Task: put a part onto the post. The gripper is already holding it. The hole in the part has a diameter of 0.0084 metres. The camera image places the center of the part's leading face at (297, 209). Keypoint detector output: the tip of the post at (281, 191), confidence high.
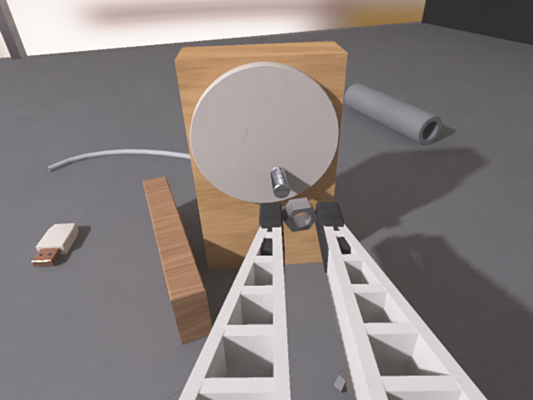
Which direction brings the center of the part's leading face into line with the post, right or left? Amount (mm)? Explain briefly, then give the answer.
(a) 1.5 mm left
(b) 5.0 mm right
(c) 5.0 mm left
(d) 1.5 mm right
Leading end at (297, 209), post at (281, 191)
Gap along the axis ≈ 11.8 mm
Pushed straight on, it lands at (293, 194)
Its miss has a component of 10.8 px right
Scale that way ≈ 2.18 px/mm
Offset = 10.8 / 2.18 = 5.0 mm
So: c
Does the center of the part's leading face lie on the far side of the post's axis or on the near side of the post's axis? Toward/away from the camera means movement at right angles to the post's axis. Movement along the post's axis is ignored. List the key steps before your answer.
Leading end at (297, 209), post at (281, 191)
Gap along the axis ≈ 11.8 mm
Pushed straight on, it lands at (293, 194)
Its miss has a component of 5.2 px to the far side
Scale that way ≈ 1.81 px/mm
Offset = 5.2 / 1.81 = 2.9 mm
So: Far side
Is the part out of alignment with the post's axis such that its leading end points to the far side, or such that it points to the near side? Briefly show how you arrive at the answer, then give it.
Leading end at (297, 209)
10 mm back along its center line: (303, 225)
If it were straight, that would be at (300, 223)
The difference has a component of 2.6 px to the far side
At about 1.89 px/mm, that's 2.6 / 1.89 = 1.4 mm
Its rear end leans asin(1.4 / 10) = 8° that way, so its leading end points to the near side
So: Near side
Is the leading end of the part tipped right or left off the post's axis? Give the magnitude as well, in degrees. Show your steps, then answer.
Leading end at (297, 209)
10 mm back along its center line: (303, 225)
If it were straight, that would be at (300, 223)
The difference has a component of 2.4 px right
At about 2.44 px/mm, that's 2.4 / 2.44 = 1.0 mm
Its rear end leans asin(1.0 / 10) = 6° that way, so its leading end points left
So: 6° left
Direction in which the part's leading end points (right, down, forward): [-0.20, -0.63, 0.75]
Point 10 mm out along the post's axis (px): (284, 204)
